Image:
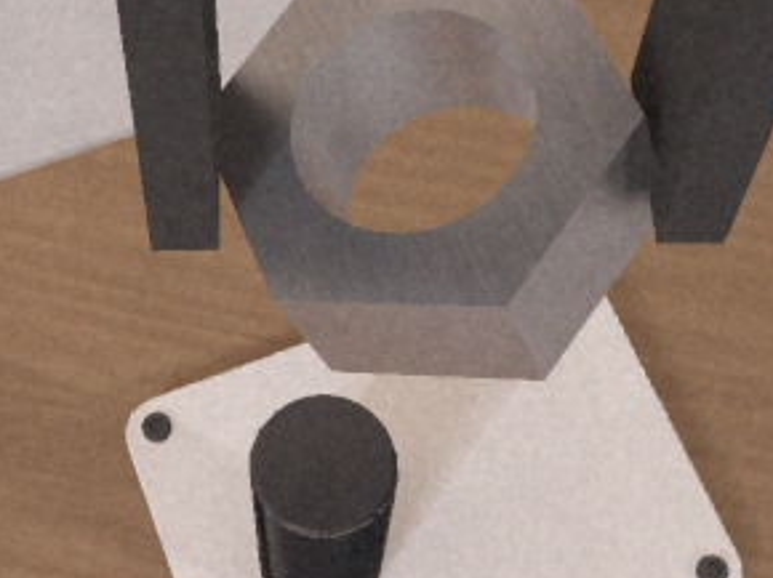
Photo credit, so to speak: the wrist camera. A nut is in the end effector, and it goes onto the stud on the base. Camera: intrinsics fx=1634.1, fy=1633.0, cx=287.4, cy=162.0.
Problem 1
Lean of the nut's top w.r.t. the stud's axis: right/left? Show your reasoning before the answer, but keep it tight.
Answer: Leading end at [456, 206]
10 mm back along its center line: [430, 156]
If it were straight, that would be at [466, 155]
The difference has a component of 35.0 px left
At about 12.0 px/mm, that's 35.0 / 12.0 = 2.9 mm
Its top leans asin(2.9 / 10) = 17° that way, so its leading end points right
=> left
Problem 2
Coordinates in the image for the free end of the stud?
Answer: [324, 462]
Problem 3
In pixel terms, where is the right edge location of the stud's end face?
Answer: [392, 471]
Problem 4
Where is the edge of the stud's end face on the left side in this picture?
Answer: [255, 454]
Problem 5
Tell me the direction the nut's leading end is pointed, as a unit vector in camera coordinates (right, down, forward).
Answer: [0.30, 0.44, 0.84]
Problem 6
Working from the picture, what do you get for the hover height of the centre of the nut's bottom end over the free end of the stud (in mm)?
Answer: 77.6 mm
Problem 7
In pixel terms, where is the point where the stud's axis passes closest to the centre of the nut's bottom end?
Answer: [333, 212]
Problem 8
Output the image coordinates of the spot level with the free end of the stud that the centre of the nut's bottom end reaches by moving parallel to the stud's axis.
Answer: [407, 458]
